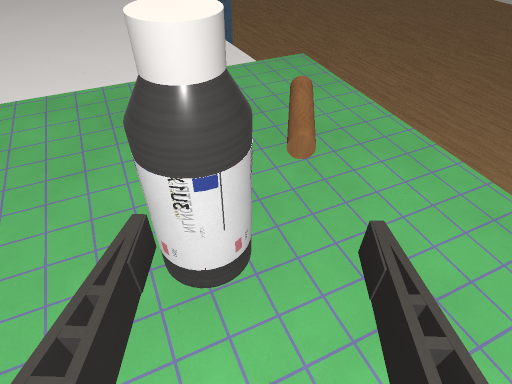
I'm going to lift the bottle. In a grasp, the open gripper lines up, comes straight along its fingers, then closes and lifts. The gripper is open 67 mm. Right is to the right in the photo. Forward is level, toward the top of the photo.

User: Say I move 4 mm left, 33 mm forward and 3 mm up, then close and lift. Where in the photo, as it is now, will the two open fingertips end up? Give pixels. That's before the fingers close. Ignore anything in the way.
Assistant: (159, 159) and (334, 164)

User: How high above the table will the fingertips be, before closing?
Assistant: 61 mm

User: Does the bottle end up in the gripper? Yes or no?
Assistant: No
